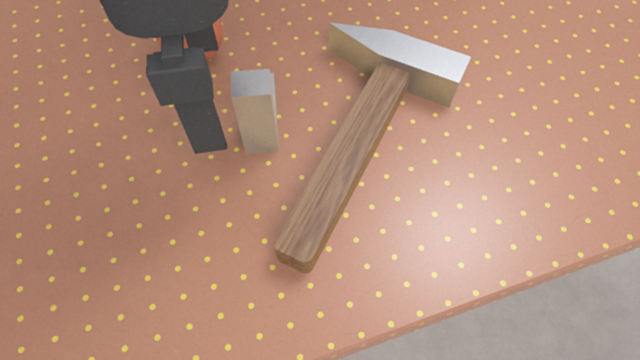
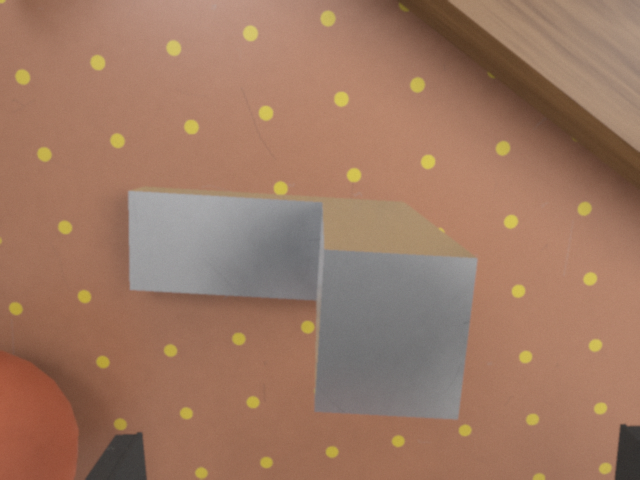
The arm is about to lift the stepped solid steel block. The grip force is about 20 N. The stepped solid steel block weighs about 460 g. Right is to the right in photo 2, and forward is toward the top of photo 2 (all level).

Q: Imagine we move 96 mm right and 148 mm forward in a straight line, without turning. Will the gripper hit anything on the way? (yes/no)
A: yes
